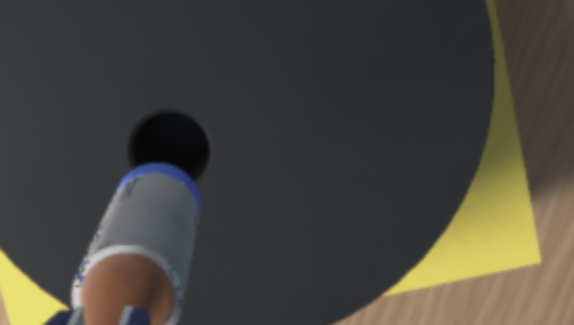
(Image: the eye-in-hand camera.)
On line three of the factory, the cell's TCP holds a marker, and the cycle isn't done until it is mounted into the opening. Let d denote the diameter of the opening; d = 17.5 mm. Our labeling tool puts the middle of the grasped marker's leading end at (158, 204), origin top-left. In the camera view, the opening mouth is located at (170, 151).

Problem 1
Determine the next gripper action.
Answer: Move the marker 0.8 mm left and 1.7 mm toward the top of the picture. Then guide it straight in.
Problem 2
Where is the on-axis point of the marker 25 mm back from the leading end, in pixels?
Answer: (147, 238)
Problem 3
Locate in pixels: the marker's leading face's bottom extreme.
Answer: (159, 240)
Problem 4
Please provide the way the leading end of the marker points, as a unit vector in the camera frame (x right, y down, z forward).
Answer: [-0.02, -0.24, 0.97]
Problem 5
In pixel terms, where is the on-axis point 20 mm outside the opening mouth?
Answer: (163, 169)
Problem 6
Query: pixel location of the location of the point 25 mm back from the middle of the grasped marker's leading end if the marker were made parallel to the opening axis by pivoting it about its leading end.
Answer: (146, 236)
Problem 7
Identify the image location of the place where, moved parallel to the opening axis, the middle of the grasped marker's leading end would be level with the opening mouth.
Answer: (174, 158)
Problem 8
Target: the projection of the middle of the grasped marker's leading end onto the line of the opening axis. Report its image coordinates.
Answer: (153, 195)
